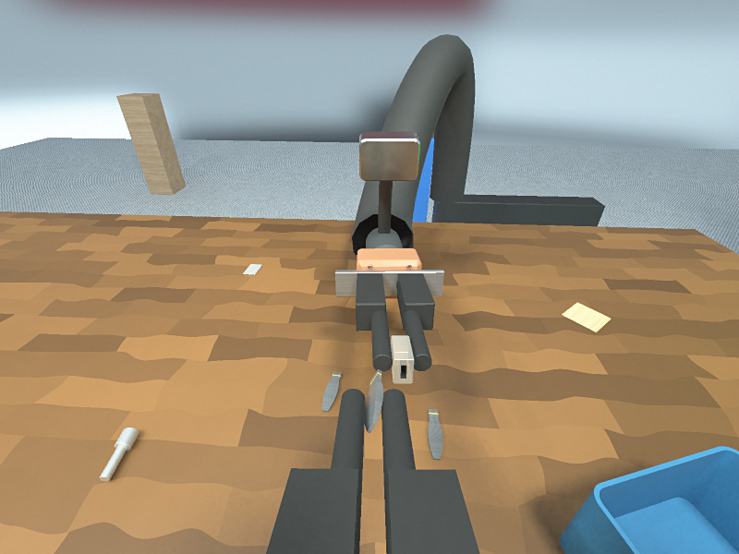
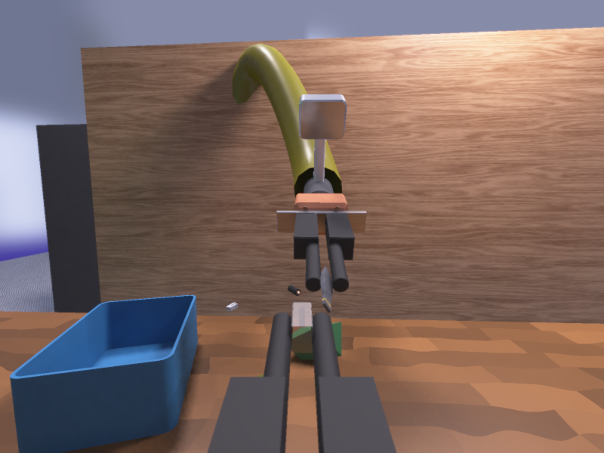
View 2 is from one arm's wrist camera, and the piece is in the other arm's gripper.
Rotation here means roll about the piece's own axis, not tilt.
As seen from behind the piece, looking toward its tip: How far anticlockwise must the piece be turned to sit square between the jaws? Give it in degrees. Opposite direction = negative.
31
